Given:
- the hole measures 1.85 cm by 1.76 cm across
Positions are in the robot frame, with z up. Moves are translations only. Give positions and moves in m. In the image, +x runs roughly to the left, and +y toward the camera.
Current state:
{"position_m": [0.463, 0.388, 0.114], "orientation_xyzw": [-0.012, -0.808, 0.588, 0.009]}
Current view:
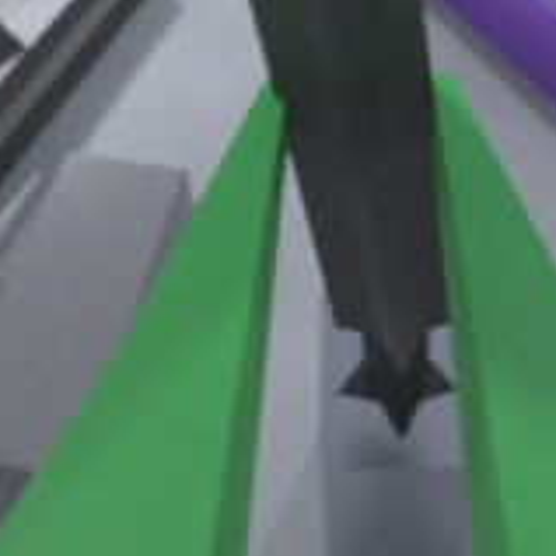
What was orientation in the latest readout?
[-0.012, -0.808, 0.588, 0.009]
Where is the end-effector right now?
[0.463, 0.388, 0.114]
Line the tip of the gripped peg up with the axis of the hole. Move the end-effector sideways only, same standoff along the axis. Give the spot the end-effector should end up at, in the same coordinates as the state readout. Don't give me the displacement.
[0.462, 0.383, 0.114]
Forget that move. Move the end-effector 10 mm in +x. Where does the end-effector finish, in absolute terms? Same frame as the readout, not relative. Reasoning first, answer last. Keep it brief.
Now at [0.463, 0.388, 0.114]
Move by [0.010, 0.000, 0.000]
x: 0.463 + 0.010 = 0.473
y: 0.388 + 0.000 = 0.388
z: 0.114 + 0.000 = 0.114
Answer: [0.473, 0.388, 0.114]
